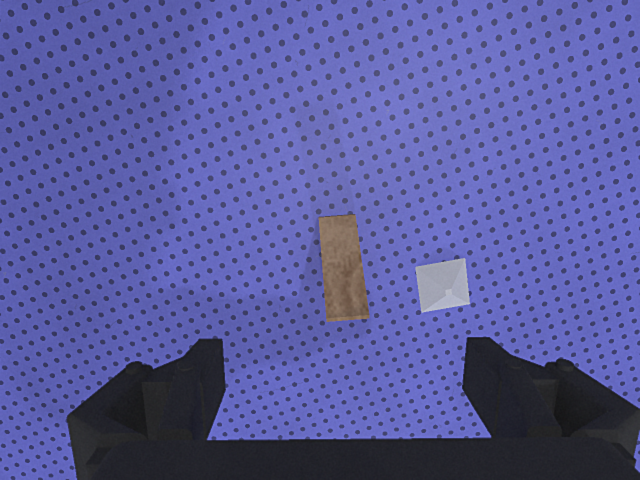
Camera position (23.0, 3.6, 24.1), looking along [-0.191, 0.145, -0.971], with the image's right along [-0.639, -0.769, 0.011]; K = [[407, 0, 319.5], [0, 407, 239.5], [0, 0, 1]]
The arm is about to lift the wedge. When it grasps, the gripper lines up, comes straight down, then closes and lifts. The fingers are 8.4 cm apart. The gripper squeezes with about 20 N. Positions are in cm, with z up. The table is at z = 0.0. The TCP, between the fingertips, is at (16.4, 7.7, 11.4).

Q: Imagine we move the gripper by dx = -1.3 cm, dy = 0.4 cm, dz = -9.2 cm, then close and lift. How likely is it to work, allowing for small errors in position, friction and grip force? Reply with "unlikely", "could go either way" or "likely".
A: likely

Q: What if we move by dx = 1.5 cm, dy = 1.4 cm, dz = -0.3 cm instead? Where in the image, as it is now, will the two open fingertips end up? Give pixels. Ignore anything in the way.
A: (169, 355) and (406, 353)

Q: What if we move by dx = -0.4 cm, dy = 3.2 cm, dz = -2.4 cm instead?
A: (187, 383) and (387, 382)

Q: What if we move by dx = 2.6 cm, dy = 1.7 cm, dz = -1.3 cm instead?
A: (150, 325) and (374, 324)

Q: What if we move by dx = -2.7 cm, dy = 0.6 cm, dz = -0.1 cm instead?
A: (262, 424) and (491, 422)

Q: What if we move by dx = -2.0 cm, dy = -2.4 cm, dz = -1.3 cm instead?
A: (312, 346) and (532, 345)

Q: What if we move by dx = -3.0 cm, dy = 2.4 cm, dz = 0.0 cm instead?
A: (233, 458) and (459, 456)

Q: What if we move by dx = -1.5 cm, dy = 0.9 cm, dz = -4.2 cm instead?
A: (252, 349) and (434, 348)

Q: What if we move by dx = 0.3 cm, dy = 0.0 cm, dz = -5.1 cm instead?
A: (243, 302) and (422, 301)
